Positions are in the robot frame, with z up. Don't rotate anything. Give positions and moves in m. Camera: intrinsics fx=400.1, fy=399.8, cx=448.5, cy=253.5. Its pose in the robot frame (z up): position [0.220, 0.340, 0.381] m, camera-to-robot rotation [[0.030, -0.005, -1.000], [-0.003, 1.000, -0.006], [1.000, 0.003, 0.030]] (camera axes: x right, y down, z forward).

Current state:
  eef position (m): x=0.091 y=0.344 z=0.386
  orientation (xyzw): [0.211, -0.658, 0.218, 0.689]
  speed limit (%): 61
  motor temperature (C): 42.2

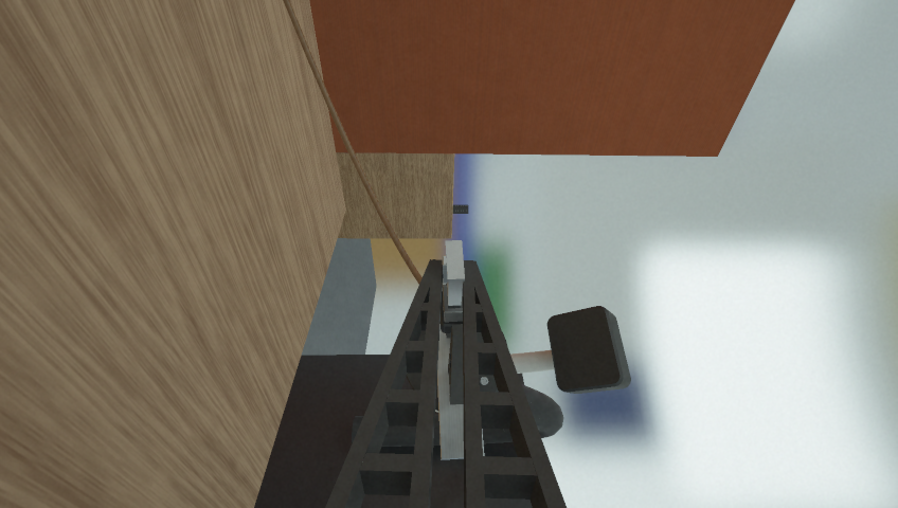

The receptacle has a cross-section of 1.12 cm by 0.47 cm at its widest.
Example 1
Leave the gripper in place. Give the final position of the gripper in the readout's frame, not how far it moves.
x=0.091 y=0.344 z=0.386
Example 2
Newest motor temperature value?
42.2 C
